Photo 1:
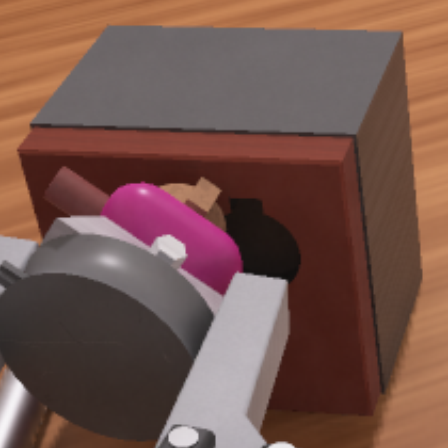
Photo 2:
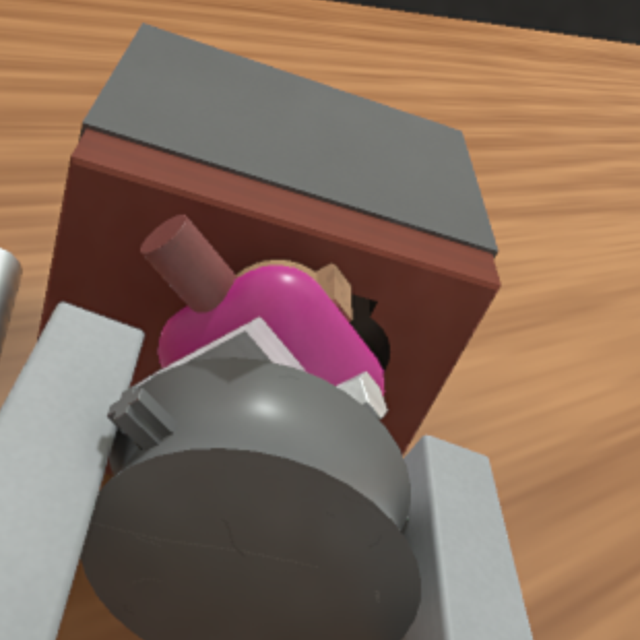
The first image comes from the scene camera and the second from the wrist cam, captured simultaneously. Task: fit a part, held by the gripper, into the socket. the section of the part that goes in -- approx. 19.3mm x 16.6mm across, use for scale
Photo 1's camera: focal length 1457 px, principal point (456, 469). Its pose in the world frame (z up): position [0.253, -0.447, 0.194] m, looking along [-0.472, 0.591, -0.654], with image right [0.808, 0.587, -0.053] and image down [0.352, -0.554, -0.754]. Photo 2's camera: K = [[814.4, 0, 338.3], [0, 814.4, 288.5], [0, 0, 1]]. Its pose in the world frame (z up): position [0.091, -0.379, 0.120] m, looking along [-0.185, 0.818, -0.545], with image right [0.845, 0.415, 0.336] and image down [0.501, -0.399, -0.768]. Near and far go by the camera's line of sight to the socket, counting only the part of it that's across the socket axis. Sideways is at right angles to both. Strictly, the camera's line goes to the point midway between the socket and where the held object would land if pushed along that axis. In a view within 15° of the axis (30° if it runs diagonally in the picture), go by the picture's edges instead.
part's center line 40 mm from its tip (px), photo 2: (260, 520)
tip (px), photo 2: (279, 305)
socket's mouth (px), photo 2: (331, 353)
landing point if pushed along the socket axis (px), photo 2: (280, 291)
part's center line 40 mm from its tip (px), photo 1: (112, 336)
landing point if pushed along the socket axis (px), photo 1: (191, 210)
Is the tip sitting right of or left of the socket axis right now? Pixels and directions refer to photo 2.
left
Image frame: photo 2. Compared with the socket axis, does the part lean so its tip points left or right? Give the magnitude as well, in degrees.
0 degrees
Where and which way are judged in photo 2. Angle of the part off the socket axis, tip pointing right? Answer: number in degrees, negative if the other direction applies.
0
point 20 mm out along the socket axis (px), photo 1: (225, 310)
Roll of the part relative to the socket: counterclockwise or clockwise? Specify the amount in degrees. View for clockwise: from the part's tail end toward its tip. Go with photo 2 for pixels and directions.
clockwise, 38 degrees
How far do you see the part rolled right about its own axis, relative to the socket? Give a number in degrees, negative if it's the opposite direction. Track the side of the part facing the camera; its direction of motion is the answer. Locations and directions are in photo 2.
38
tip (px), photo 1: (186, 220)
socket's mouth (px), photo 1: (254, 252)
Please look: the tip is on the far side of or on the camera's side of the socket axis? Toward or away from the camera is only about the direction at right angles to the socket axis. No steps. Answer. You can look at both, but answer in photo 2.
camera's side
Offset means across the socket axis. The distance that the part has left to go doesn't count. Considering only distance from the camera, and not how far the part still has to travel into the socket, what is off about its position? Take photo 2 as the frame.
It is too close to the camera
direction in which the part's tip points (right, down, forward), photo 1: [0.17, -0.63, 0.76]
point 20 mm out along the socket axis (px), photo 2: (331, 446)
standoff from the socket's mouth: 3.6 mm
